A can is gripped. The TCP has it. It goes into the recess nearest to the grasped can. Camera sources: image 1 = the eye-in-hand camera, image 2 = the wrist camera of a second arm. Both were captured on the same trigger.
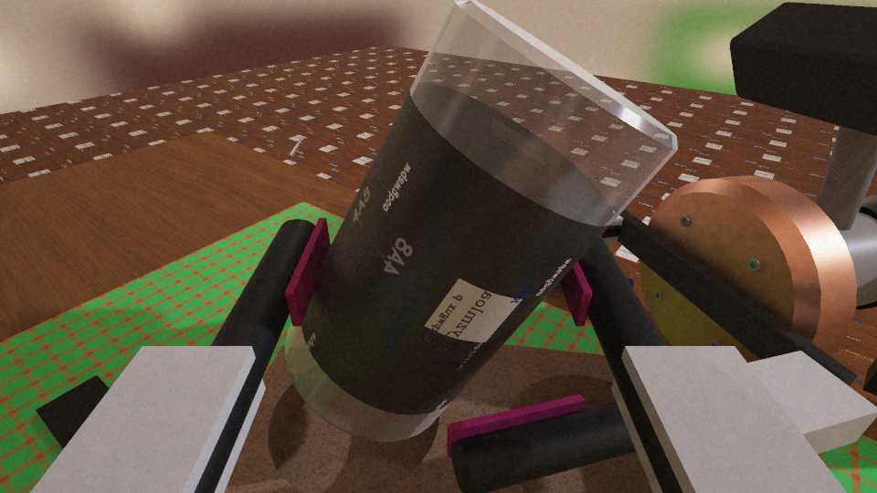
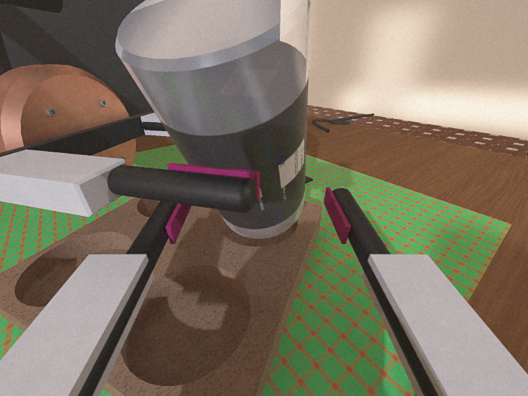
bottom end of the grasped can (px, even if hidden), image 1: x=368, y=362
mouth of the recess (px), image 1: x=355, y=414
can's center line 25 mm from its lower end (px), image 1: x=399, y=317
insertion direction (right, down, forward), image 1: [0.00, 0.84, 0.55]
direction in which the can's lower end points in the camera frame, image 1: [-0.49, 0.73, 0.48]
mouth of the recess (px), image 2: x=258, y=219
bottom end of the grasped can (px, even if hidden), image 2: x=261, y=200
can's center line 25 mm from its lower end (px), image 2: x=256, y=180
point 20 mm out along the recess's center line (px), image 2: x=257, y=198
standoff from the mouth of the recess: 22.7 mm
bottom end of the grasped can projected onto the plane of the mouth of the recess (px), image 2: x=261, y=225
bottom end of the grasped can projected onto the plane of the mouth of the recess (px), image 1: x=373, y=403
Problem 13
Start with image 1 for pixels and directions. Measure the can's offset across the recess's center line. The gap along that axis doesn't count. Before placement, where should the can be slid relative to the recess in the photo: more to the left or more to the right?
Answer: It should be slid more to the left.
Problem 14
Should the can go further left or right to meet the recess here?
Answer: left
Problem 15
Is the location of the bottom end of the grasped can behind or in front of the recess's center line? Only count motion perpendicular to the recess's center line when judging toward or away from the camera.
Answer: behind
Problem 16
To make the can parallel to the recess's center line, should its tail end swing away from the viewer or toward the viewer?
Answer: away
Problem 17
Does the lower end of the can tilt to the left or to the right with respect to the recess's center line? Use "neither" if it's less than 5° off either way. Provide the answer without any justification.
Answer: left
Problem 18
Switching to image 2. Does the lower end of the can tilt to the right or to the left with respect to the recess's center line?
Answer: right
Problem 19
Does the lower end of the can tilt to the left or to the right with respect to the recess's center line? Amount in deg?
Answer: 8.0° right
